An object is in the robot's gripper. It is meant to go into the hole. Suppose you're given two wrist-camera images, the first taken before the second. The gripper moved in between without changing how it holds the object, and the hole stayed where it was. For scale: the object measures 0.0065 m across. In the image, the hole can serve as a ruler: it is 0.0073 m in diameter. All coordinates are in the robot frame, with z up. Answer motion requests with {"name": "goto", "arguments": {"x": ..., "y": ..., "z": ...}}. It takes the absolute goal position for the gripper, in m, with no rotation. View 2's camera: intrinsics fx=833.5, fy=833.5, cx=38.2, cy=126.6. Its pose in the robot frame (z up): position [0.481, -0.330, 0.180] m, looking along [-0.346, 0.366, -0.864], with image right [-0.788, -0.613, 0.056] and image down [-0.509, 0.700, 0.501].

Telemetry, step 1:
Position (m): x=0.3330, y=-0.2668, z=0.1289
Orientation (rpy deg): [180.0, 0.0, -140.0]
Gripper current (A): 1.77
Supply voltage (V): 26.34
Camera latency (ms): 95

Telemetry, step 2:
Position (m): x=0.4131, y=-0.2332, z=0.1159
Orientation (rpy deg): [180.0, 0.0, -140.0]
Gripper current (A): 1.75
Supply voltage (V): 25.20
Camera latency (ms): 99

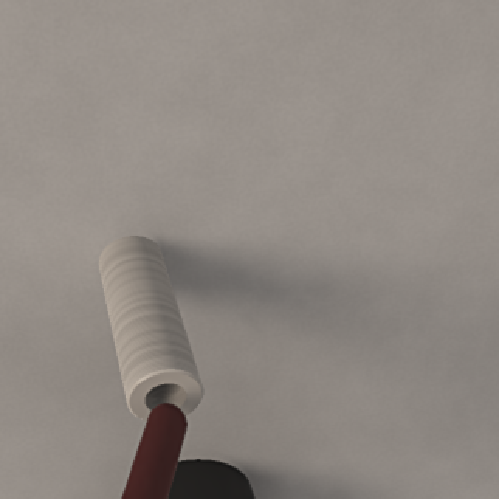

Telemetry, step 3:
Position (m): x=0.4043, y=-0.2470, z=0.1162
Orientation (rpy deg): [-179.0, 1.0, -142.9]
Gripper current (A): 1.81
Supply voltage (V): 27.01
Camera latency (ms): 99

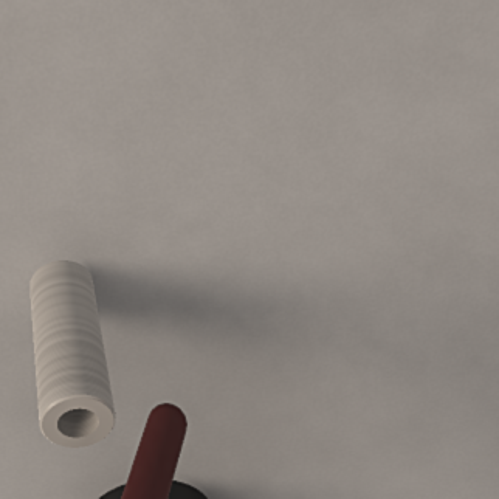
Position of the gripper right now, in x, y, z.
x=0.4043, y=-0.2470, z=0.1162
